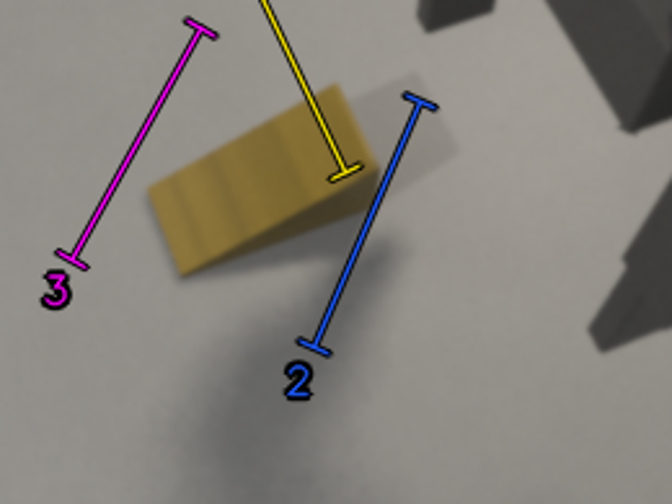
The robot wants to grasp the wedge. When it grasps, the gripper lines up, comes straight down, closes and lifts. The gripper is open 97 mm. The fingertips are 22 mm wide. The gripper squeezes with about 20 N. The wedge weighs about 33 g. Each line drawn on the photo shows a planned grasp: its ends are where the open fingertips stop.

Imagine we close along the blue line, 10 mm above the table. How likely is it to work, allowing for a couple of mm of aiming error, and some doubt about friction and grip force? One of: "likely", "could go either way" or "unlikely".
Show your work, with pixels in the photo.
Open fingertips: [314, 347] and [420, 101]
Way in: clear.
The fingers overlap it by 16 mm from their tips.
They meet a corner or a slope.
That's too steep for friction to hold.
Answer: unlikely
